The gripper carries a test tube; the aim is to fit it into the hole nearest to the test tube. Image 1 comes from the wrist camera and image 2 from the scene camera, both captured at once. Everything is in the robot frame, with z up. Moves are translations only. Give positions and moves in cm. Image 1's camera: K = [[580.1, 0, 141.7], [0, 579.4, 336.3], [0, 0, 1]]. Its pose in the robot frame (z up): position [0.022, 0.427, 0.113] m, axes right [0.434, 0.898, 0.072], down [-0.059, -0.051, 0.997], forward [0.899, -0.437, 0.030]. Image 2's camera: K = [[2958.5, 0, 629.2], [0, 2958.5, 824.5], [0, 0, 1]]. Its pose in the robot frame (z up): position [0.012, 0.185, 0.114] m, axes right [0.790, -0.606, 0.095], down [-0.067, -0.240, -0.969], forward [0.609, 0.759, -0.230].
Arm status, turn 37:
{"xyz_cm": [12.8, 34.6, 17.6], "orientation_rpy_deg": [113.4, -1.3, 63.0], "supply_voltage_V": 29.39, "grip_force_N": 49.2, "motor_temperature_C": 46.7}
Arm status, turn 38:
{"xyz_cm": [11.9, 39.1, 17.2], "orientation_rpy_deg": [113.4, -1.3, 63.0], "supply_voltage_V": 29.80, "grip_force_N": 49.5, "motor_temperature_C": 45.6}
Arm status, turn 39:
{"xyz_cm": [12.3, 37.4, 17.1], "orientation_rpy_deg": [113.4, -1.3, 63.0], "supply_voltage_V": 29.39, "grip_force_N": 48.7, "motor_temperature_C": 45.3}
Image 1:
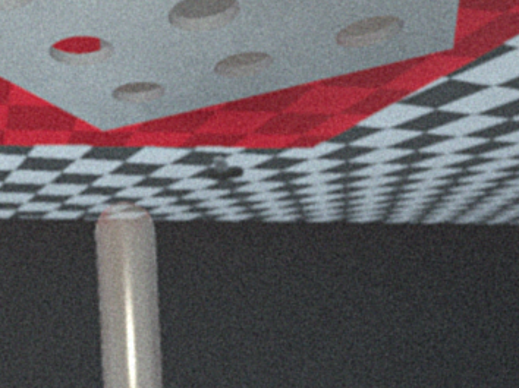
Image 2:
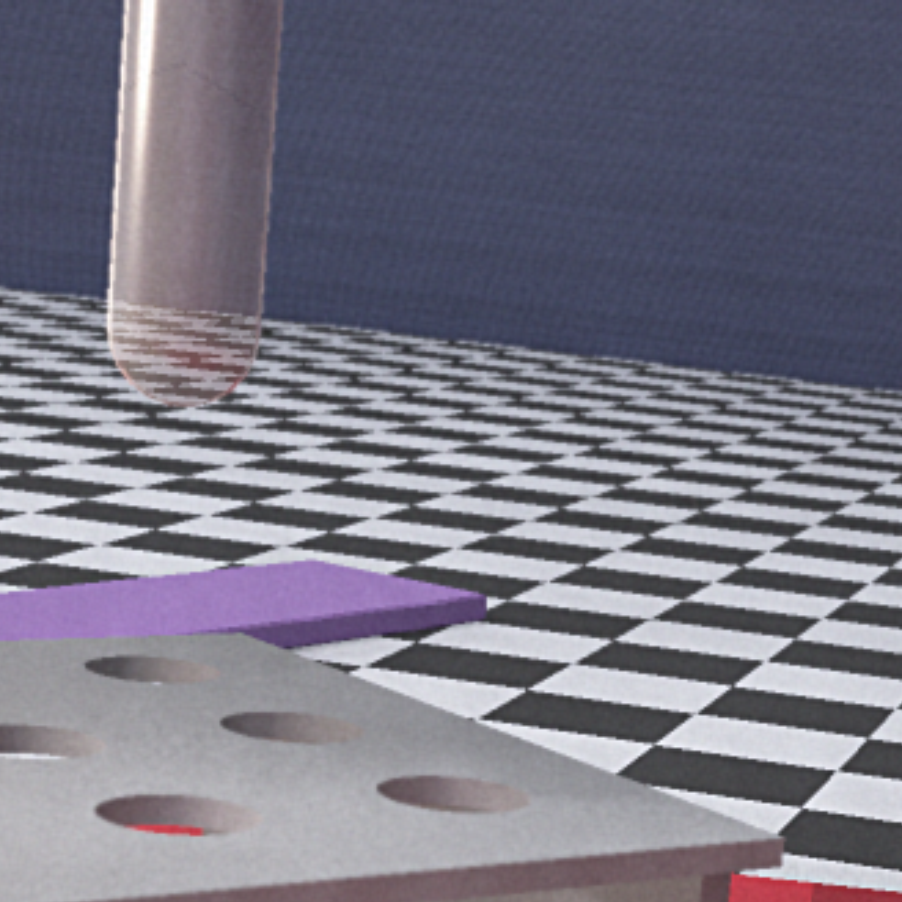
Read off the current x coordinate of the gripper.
12.3 cm

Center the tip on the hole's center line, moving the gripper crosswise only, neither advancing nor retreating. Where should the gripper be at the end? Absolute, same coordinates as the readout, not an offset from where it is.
[12.2, 36.8, 17.1]
